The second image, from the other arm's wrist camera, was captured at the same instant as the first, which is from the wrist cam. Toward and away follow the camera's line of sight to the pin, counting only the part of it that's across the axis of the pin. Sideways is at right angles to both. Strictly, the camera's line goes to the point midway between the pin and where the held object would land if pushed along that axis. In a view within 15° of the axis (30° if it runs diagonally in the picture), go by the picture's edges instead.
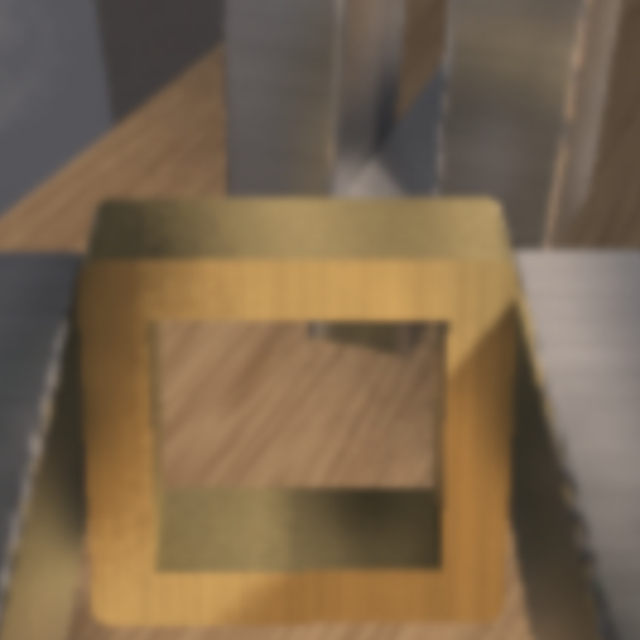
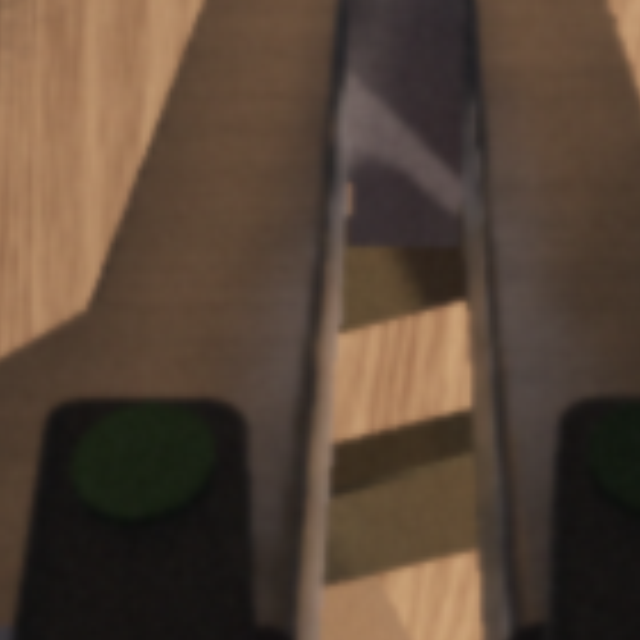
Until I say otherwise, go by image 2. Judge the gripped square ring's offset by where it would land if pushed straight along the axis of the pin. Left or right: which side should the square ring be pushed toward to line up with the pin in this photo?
right
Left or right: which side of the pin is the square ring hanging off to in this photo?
left
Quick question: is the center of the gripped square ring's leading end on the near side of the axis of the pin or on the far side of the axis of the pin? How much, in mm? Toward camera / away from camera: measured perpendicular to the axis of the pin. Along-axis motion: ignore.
near side, 0.5 mm
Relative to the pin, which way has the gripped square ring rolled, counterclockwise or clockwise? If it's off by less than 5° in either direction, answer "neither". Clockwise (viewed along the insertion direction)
neither
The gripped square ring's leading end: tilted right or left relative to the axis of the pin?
left
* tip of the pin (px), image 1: [355, 307]
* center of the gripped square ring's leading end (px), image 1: [298, 371]
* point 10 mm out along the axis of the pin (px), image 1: [297, 398]
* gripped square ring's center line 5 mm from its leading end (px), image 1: [298, 425]
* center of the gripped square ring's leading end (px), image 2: [395, 323]
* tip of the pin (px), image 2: [405, 214]
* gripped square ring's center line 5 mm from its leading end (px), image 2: [422, 379]
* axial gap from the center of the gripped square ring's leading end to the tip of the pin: 8.3 mm
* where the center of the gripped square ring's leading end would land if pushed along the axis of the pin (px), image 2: [395, 220]
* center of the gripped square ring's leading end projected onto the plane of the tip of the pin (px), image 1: [345, 298]
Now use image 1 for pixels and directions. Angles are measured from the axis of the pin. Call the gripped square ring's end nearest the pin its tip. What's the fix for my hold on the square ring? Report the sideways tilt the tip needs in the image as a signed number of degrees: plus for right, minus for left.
18°
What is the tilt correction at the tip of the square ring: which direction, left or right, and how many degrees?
Right, 18°
